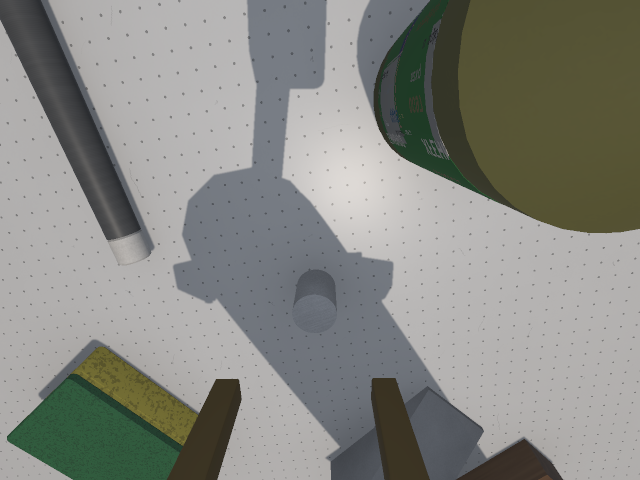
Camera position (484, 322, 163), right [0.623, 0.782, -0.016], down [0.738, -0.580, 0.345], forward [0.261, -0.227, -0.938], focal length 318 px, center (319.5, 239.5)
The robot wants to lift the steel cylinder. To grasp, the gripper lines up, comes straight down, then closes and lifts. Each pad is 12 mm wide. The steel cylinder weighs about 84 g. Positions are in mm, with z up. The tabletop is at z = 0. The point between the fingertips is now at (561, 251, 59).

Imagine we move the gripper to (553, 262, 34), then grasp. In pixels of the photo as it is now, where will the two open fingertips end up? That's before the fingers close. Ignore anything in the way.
(259, 326) and (374, 325)

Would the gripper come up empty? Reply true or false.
true

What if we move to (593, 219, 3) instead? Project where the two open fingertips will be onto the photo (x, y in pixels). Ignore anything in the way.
(260, 374) and (347, 373)

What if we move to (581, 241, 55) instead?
(256, 418) and (376, 417)

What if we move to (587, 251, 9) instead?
(291, 349) and (385, 349)
